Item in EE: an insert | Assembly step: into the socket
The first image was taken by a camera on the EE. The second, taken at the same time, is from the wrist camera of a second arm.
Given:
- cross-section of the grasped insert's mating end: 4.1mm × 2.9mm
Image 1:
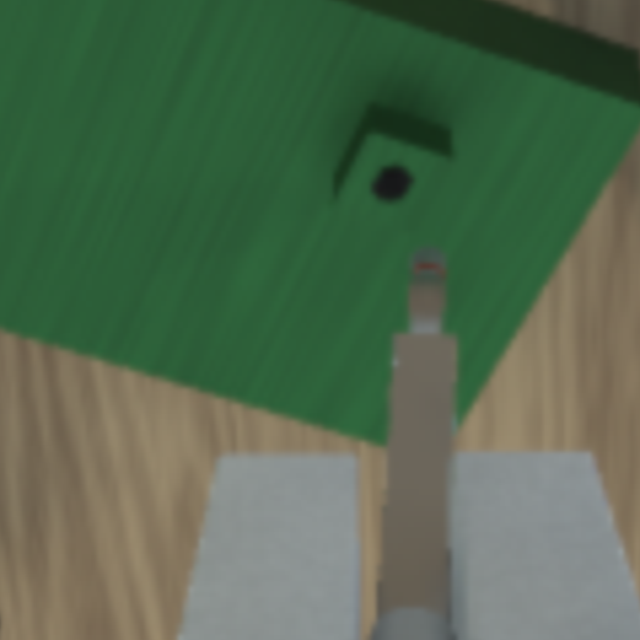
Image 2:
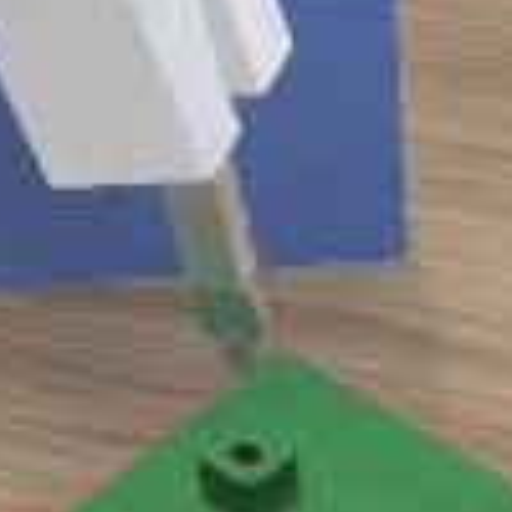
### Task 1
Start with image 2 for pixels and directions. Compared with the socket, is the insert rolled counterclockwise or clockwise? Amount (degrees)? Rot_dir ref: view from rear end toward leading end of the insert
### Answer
Unclear from this view: somewhere between 4.0° counterclockwise and 37.0° counterclockwise. A closer look or another angle would help.
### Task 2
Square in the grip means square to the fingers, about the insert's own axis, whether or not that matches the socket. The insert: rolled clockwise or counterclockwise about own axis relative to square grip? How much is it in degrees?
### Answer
Unclear from this view: probably between 22.0° clockwise and 11.0° counterclockwise. A closer look or another angle would help.
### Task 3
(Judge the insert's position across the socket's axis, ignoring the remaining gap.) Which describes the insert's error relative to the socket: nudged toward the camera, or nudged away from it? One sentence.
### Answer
It's nudged away from the camera.
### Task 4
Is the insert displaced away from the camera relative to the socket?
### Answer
Yes
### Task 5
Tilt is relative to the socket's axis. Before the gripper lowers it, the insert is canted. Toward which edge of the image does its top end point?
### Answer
Left
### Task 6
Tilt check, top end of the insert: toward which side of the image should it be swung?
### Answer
Right
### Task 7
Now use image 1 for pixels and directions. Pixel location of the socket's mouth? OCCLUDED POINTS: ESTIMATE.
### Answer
(392, 184)
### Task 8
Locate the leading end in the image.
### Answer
(428, 262)
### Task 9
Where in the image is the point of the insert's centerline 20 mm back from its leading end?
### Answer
(422, 414)
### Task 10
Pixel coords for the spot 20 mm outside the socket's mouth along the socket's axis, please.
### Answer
(394, 334)
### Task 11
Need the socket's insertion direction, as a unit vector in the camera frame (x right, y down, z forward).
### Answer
[0.02, -0.54, 0.84]
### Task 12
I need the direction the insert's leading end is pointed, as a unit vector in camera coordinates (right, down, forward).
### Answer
[0.07, -0.46, 0.88]
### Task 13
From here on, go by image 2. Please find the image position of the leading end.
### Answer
(245, 368)
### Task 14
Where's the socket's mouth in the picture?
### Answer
(246, 453)
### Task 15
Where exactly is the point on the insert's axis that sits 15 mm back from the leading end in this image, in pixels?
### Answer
(221, 272)
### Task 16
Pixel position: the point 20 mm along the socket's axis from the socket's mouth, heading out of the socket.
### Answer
(231, 328)
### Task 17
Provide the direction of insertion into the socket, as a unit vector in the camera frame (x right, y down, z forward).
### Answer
[0.02, 0.66, 0.75]
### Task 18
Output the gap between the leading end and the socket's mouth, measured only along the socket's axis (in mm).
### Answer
11.1
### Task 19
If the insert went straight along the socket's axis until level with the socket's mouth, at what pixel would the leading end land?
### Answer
(253, 436)
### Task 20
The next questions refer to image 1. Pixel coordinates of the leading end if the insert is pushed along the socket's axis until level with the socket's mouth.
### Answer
(425, 182)
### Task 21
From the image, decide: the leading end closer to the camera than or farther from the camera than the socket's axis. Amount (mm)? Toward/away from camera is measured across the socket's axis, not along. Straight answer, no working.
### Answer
0.1 mm closer
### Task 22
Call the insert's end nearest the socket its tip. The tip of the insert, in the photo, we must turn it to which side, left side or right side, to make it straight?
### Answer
left
